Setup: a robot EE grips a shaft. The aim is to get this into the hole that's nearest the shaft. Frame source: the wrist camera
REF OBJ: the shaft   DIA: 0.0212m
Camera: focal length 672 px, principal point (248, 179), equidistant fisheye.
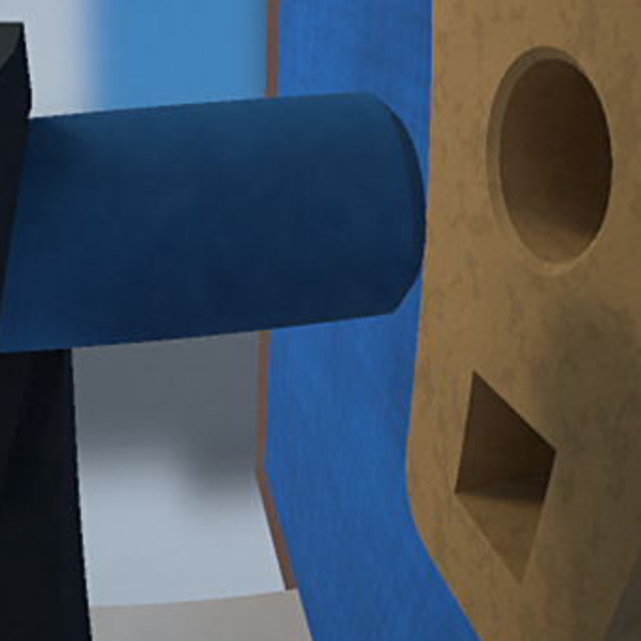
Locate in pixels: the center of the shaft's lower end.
(392, 201)
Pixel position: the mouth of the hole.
(540, 161)
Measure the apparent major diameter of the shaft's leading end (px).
180
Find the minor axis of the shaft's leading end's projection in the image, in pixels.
58
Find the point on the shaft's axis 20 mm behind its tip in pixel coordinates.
(181, 221)
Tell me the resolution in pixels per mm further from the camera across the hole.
5.2
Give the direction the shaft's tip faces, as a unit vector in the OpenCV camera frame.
[0.99, -0.09, 0.12]
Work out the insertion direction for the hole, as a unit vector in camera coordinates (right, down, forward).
[0.99, -0.04, 0.16]
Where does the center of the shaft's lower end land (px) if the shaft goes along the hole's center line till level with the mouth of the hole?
(541, 193)
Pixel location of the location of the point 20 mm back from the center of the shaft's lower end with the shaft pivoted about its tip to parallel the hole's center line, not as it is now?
(181, 211)
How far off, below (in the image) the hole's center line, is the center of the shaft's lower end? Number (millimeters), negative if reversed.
3.3
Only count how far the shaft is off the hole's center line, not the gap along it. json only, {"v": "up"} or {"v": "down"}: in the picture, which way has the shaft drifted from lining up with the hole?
{"v": "down"}
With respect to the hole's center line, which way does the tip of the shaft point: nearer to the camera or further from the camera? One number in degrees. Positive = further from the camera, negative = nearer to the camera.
-2.2
